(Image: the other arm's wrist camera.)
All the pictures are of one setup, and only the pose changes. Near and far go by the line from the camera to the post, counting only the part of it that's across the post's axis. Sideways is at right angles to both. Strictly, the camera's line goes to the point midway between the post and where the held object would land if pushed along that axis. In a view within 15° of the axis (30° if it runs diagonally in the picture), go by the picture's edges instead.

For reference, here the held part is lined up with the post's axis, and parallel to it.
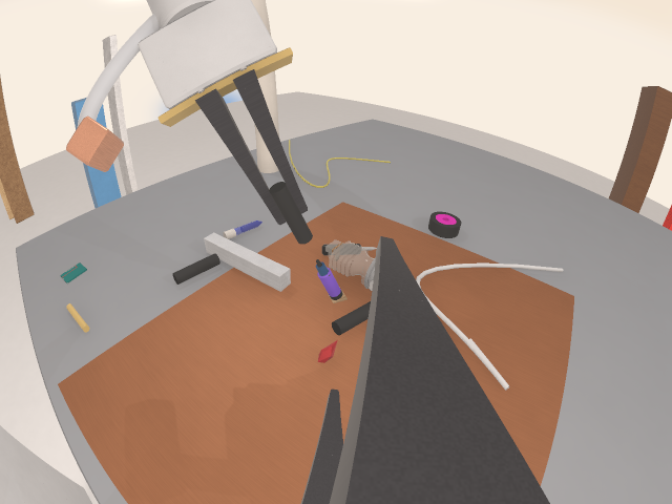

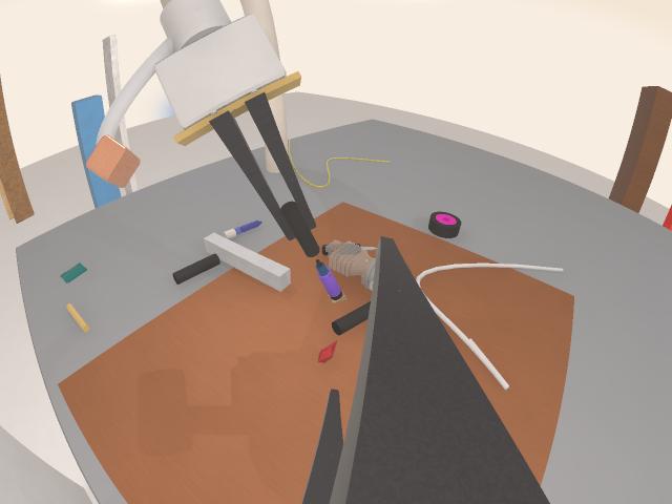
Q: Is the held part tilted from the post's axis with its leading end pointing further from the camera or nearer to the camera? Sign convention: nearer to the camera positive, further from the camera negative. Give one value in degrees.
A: -5
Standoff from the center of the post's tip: 8.5 mm

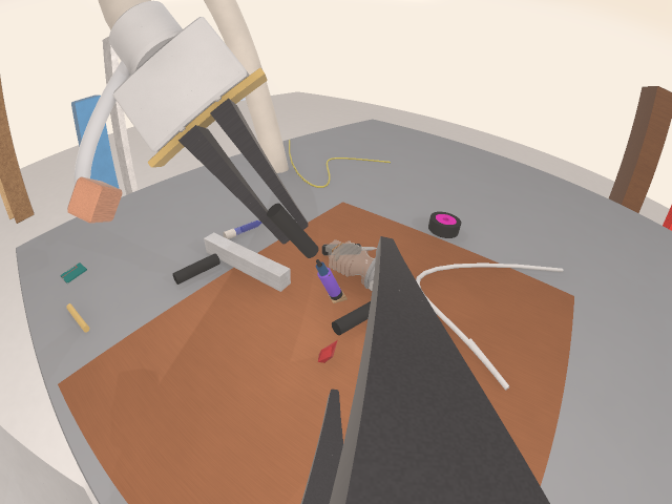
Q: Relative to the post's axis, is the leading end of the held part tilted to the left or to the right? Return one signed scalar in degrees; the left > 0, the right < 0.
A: -11
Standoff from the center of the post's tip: 15.0 mm

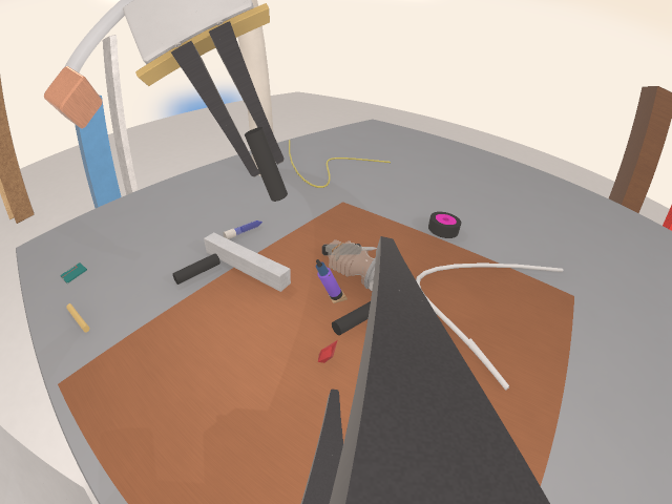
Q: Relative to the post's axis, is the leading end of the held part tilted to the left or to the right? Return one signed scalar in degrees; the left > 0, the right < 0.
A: 6
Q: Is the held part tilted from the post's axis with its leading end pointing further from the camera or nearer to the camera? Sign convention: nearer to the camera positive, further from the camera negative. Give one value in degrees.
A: 5
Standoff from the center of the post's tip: 70.9 mm
